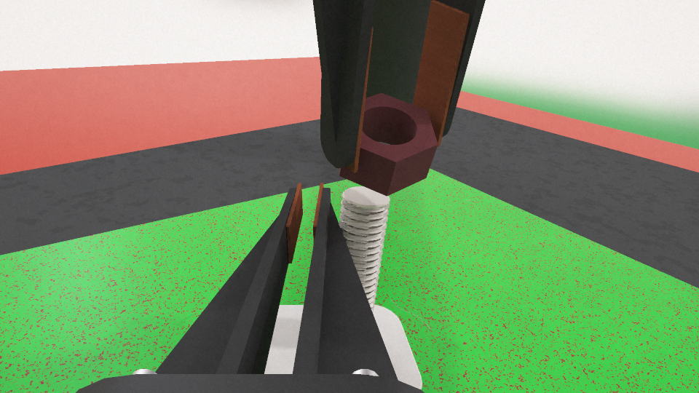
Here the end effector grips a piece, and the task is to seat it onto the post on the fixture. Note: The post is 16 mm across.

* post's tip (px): x=366, y=195
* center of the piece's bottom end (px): x=380, y=160
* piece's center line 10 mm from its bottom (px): x=386, y=134
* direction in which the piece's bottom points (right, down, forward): [-0.12, 0.66, 0.74]
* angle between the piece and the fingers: 11°
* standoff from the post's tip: 14 mm
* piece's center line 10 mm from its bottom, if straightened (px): x=384, y=127
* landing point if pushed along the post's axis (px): x=374, y=202
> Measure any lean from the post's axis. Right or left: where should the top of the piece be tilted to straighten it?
left
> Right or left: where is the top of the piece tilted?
right
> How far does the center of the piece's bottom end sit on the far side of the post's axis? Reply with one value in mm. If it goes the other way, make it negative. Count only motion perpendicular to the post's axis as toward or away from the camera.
-4
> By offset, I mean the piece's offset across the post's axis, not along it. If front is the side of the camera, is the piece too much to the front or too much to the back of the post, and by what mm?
Too much to the front, 4 mm.
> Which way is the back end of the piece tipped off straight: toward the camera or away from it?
The back end is tipped toward the camera.
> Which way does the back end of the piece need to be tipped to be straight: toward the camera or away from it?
The back end needs to be tipped away from the camera.
